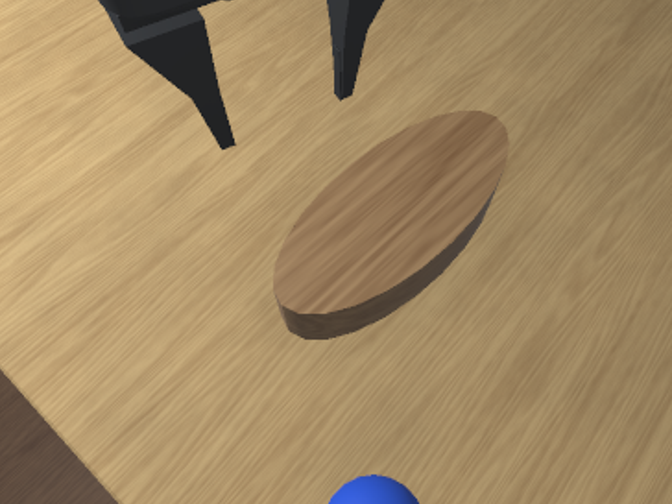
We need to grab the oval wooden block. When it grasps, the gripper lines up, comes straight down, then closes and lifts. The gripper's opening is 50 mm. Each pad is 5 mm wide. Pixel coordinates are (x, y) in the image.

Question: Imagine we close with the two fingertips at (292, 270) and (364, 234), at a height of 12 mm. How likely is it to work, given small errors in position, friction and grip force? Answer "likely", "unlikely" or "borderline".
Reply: unlikely
